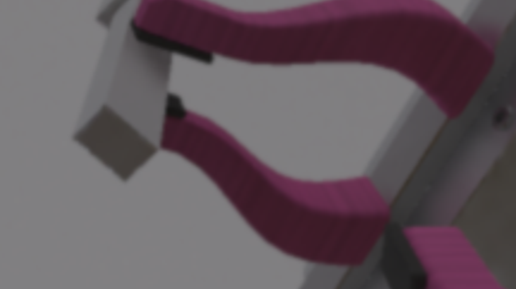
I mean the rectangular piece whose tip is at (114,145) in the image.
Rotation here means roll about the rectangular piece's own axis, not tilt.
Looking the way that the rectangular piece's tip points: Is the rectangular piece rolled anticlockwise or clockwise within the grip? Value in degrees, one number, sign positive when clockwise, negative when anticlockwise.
-19

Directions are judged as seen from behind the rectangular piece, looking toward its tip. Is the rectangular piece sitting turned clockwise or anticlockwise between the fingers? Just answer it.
Anticlockwise
